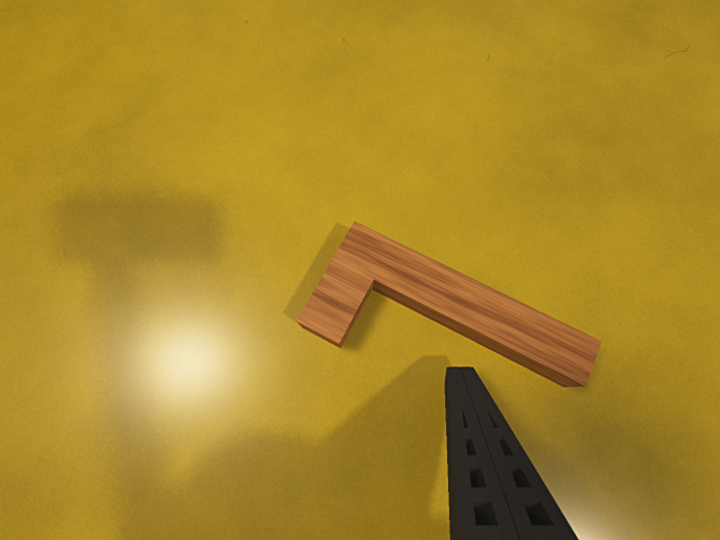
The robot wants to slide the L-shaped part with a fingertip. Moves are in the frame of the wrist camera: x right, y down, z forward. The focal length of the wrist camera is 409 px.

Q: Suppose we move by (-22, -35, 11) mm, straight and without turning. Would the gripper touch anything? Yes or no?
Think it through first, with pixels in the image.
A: Path of the gripper's tip: (458, 375) to (387, 266)
Height above the table: 9 mm to 9 mm
After 21 mm, a finger hits the L-shaped part at (436, 312).
Answer: Yes

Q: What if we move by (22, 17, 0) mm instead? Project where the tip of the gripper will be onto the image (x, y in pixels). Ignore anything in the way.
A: (527, 426)
